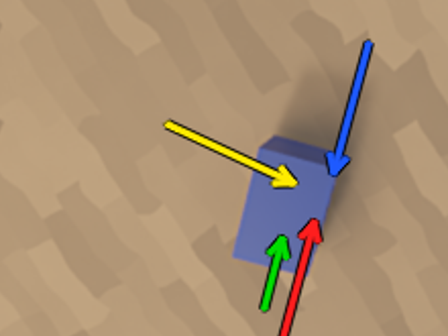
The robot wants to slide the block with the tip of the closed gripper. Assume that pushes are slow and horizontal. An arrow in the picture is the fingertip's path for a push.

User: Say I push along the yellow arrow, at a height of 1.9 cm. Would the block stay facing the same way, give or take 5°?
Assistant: No
